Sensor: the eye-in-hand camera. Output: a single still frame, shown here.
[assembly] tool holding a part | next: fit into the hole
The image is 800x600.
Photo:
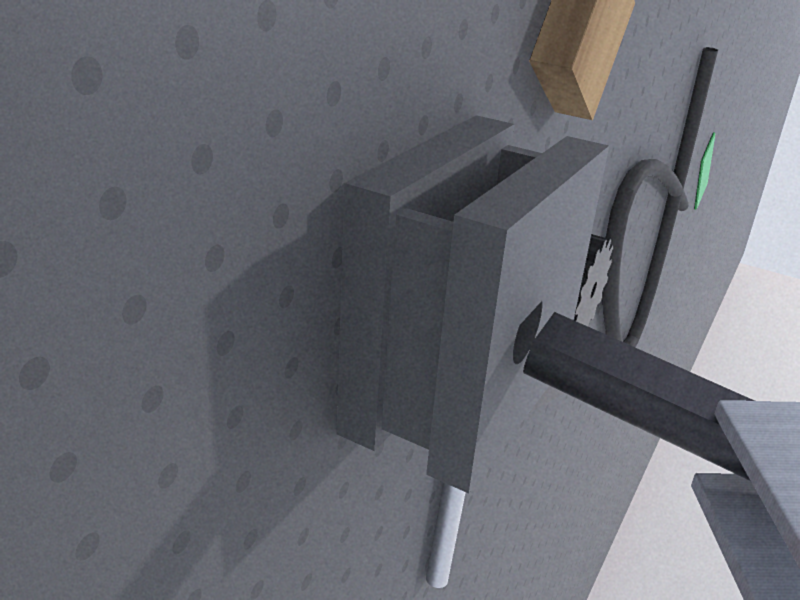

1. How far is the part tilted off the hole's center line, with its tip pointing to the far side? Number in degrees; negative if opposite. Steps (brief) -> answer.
Tip at (538, 341)
20 mm back along its center line: (657, 395)
If it were straight, that would be at (661, 383)
The difference has a component of 1.3 px to the far side
At about 0.61 px/mm, that's 1.3 / 0.61 = 2.1 mm
Its tail end leans asin(2.1 / 20) = 6° that way, so its tip points to the near side
Answer: -6
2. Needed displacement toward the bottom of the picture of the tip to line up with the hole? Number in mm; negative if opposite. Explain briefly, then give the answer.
Tip at (538, 341), hole at (527, 330)
Gap along the axis ≈ 2.3 mm
Pushed straight in, it lands at (525, 336)
Its miss has a component of 6.6 px toward the bottom of the picture
Scale that way ≈ 6.1 px/mm
Offset = 6.6 / 6.1 = 1.1 mm
Answer: -1.1
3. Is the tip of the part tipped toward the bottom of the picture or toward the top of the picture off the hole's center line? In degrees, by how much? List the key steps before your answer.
Tip at (538, 341)
20 mm back along its center line: (657, 395)
If it were straight, that would be at (661, 383)
The difference has a component of 12.6 px toward the bottom of the picture
At about 6.51 px/mm, that's 12.6 / 6.51 = 1.9 mm
Its tail end leans asin(1.9 / 20) = 5° that way, so its tip points toward the top of the picture
Answer: up, 5°
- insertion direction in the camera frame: [-0.86, -0.30, 0.41]
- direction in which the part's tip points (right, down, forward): [-0.86, -0.40, 0.31]
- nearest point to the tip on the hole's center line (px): (541, 334)
